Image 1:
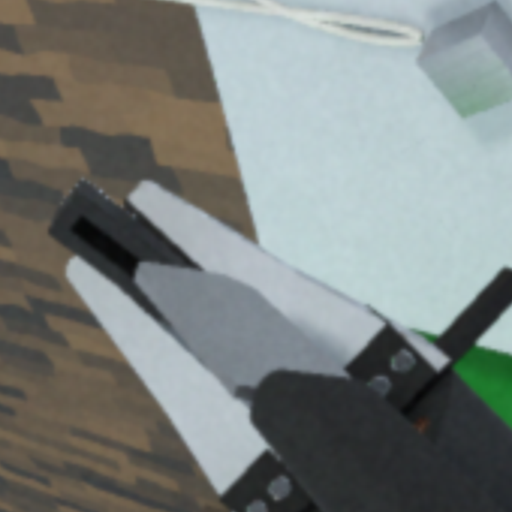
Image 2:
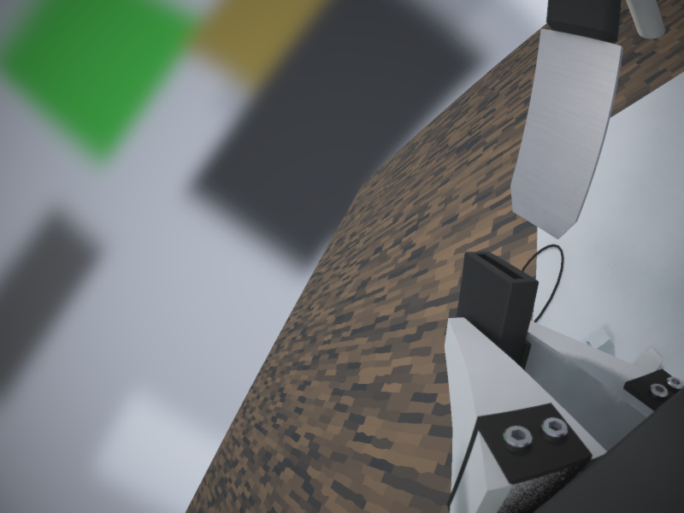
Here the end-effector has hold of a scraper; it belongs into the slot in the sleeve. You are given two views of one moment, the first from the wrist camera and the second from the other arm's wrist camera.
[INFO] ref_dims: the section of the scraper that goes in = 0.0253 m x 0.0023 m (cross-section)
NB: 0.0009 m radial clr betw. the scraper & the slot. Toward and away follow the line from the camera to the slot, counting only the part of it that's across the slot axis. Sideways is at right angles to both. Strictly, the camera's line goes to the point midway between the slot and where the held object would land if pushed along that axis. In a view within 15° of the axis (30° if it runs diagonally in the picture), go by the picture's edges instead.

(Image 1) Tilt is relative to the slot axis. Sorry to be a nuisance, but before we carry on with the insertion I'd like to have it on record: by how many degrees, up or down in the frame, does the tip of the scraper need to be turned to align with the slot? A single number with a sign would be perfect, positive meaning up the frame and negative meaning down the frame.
-10°

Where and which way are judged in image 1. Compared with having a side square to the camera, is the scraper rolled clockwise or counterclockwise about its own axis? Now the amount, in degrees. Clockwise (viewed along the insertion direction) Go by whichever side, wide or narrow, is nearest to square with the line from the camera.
counterclockwise, 34 deg

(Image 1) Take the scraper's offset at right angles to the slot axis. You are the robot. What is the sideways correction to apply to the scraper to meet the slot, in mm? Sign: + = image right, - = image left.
-11.1 mm

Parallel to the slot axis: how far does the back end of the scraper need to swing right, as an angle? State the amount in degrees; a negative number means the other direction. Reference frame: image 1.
-15

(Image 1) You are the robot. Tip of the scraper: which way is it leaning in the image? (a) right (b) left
b

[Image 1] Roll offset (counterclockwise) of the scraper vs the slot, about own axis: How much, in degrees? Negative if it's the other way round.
25

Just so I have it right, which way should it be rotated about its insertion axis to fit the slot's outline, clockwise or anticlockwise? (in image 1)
Clockwise
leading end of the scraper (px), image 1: (182, 270)
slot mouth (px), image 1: (125, 260)
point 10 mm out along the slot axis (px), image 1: (126, 267)
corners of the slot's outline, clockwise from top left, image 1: (81, 214), (181, 290), (169, 305), (69, 229)
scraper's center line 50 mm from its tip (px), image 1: (281, 373)
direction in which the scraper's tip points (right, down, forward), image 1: [-0.26, -0.43, 0.87]
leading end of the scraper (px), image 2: (535, 224)
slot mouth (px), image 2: (498, 264)
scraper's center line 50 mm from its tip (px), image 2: (576, 69)
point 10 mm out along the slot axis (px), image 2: (502, 236)
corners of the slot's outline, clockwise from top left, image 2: (476, 253), (485, 253), (525, 277), (514, 278)
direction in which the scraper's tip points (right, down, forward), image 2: [-0.04, 0.82, 0.58]
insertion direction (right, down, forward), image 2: [0.00, 0.96, 0.28]
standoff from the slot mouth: 16.0 mm
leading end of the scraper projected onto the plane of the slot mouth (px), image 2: (528, 272)
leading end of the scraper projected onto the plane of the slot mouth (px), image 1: (177, 258)

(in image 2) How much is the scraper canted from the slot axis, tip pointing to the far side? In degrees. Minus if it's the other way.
15
